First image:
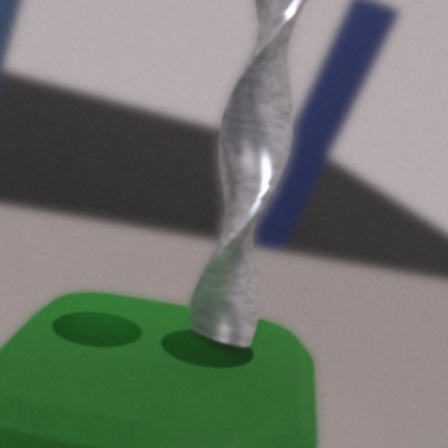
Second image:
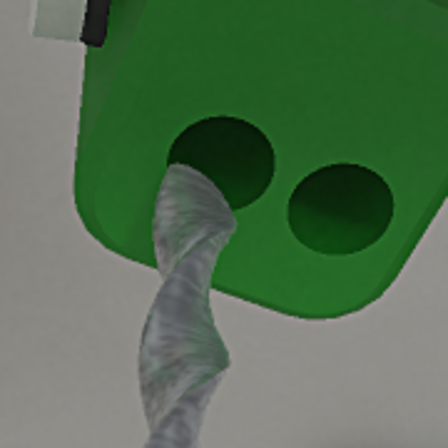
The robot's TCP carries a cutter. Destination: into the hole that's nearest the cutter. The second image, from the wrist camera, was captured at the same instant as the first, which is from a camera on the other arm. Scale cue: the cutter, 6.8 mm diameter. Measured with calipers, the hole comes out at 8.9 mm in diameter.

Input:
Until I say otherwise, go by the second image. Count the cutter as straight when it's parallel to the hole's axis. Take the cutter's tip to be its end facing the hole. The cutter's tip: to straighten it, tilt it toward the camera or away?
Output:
Away, by 3°.
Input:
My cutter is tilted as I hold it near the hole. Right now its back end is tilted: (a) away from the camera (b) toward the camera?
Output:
a
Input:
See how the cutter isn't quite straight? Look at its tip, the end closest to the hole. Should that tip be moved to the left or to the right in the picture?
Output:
Left
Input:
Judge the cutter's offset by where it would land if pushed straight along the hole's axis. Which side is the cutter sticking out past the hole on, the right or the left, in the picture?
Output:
left
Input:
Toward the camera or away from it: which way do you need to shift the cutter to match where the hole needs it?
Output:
Toward
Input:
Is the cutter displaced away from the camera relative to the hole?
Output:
Yes
